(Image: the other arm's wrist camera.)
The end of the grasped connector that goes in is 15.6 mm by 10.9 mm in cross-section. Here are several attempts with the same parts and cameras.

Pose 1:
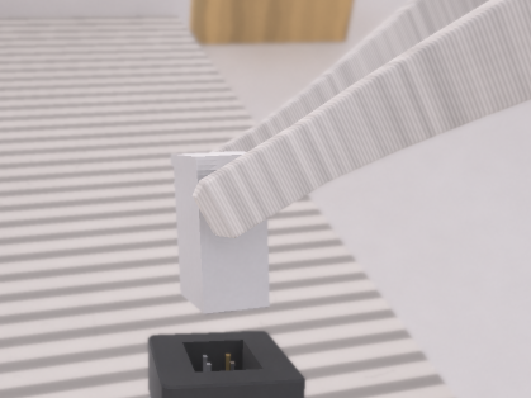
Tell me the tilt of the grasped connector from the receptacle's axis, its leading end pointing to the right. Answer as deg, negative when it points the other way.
3

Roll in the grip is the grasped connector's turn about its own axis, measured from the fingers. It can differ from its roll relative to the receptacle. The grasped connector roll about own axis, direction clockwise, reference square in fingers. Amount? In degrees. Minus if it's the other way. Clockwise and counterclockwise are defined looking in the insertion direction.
-5

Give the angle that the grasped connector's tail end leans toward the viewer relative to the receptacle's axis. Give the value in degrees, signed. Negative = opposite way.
-1

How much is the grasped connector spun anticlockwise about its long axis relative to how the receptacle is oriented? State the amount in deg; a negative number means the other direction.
6

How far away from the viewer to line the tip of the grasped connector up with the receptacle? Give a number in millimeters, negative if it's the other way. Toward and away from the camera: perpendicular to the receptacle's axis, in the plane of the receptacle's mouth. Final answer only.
2

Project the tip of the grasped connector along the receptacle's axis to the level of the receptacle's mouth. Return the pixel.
[222, 358]

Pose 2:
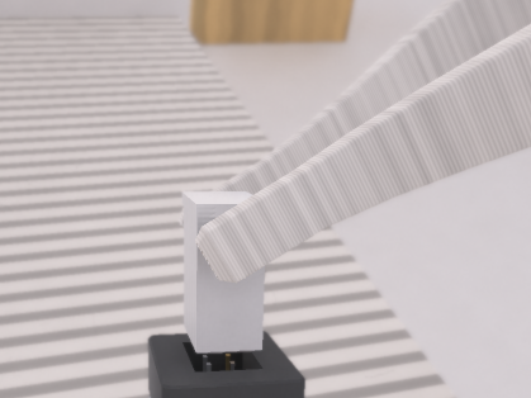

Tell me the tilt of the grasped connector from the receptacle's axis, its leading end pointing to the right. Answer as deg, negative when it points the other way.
0

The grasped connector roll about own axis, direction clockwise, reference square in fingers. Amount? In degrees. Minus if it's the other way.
0

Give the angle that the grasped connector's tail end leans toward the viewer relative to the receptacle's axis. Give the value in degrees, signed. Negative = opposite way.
0

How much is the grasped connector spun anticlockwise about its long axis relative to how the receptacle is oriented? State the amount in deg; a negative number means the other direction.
0

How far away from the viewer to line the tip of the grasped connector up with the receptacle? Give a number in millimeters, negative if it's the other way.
0

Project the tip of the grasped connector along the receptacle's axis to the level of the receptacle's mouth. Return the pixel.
[220, 354]

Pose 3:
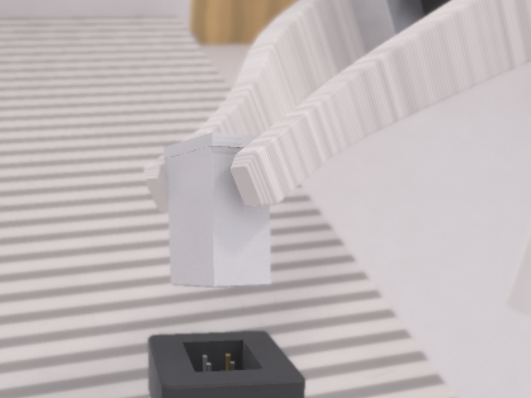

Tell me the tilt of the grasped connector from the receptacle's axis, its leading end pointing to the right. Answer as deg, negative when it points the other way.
2

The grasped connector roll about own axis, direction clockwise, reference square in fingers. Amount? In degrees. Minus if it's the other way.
15

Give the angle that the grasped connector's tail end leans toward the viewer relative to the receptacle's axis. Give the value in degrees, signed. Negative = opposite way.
-11

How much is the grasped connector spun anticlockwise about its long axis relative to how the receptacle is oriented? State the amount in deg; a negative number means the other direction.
20

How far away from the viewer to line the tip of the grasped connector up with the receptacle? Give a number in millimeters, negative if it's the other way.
-2

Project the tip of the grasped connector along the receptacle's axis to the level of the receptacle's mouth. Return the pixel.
[218, 350]

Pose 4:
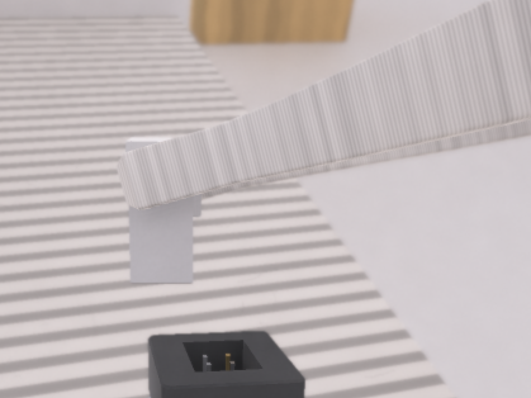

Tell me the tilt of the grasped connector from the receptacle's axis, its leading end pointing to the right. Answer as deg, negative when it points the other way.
0

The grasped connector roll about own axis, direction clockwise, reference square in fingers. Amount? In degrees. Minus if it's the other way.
-10

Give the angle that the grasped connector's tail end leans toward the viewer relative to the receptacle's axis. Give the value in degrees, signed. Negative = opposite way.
0

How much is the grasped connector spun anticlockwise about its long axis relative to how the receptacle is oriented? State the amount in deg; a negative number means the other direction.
-8

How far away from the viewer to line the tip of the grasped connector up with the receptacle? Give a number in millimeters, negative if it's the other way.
-12

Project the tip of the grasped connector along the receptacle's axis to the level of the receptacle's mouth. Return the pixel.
[163, 333]

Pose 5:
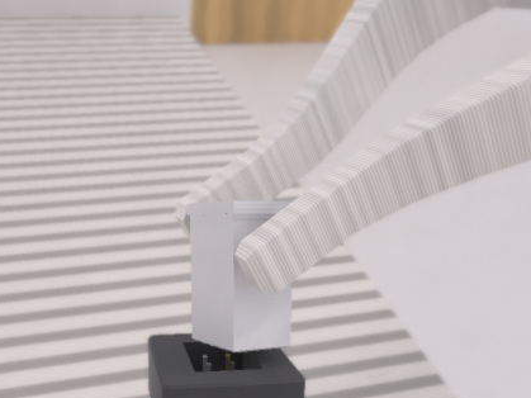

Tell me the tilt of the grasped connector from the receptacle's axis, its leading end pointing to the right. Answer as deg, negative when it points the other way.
2

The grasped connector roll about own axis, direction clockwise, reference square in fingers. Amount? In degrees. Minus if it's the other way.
1

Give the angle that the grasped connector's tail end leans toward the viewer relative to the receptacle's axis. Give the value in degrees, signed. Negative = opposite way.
-8

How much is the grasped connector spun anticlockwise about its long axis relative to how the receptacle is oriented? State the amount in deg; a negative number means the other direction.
18

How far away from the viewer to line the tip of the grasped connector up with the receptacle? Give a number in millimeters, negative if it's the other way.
-1

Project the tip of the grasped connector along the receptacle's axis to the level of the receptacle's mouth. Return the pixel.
[239, 354]

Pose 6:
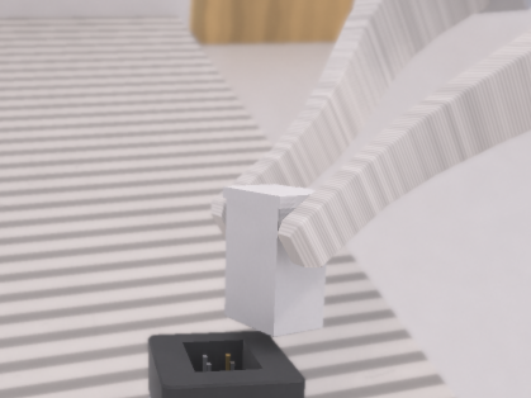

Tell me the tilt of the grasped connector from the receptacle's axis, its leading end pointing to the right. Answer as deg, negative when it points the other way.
0

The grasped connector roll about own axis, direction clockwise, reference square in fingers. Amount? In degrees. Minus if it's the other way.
0

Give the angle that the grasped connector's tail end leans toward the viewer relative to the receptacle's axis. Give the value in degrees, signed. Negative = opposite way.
0

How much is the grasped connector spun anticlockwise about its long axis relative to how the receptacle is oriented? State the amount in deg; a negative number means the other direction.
22

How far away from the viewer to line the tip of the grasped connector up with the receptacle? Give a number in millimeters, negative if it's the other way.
-9

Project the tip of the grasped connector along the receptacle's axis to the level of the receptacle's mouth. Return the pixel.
[271, 340]

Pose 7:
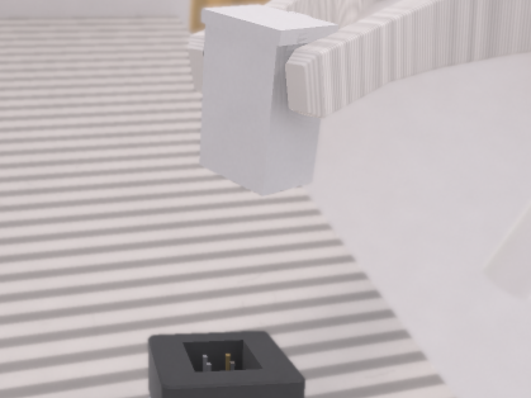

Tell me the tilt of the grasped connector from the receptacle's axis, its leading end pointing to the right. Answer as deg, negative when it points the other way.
-3

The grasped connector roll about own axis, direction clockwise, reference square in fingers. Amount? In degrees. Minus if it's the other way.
4

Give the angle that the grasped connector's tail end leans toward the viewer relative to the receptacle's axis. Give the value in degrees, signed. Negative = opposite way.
16

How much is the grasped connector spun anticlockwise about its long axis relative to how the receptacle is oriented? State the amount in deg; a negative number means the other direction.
30

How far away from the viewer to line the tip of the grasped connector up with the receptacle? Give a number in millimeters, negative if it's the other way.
-1

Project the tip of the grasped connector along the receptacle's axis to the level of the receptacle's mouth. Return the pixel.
[249, 353]
